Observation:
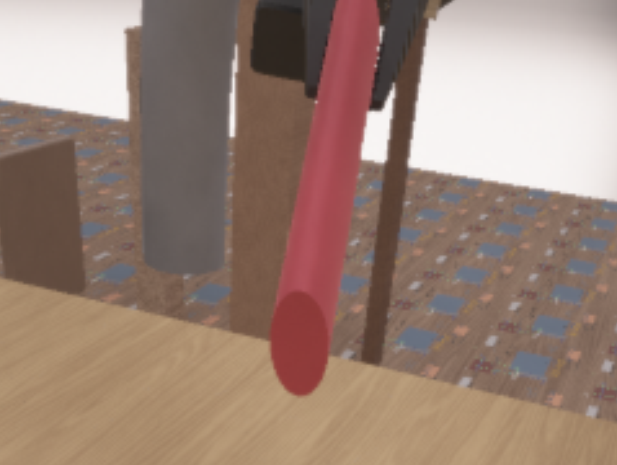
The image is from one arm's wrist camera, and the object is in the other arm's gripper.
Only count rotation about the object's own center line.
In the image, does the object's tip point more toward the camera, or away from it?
toward
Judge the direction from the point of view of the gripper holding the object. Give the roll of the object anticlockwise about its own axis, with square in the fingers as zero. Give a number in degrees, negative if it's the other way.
-6
